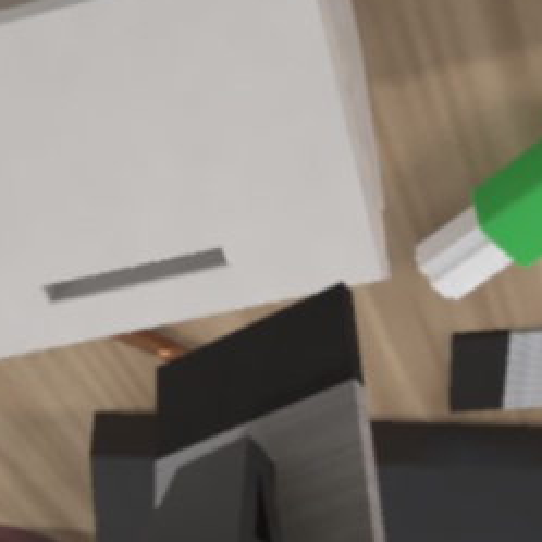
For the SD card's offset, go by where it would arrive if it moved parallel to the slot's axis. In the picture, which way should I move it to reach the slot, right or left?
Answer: left

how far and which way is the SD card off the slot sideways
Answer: 13.9 mm right

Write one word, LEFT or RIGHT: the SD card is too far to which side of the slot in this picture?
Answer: RIGHT

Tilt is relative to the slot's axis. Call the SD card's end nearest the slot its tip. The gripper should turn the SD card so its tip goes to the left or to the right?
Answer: So the tip goes to the right.

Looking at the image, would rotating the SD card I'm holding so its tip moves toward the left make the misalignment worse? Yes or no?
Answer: Yes

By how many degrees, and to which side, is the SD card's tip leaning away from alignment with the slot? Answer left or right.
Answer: 3 degrees, left

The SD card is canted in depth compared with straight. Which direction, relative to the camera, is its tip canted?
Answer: Toward the camera

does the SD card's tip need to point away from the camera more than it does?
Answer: yes

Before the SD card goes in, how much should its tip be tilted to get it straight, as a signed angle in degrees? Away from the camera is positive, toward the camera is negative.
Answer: +8°

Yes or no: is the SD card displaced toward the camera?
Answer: Yes

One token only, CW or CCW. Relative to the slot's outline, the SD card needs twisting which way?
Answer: CW

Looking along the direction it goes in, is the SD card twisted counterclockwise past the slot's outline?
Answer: Yes.

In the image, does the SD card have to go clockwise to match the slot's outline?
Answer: Yes.
